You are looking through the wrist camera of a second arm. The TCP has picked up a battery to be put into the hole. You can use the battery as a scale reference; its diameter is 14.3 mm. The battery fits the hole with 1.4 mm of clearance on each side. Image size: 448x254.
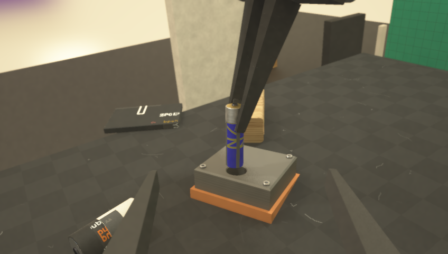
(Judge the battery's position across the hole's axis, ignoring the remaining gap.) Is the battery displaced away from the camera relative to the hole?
No
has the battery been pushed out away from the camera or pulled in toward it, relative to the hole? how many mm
pulled in toward the camera, 3 mm
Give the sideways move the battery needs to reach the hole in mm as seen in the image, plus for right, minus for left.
+2 mm
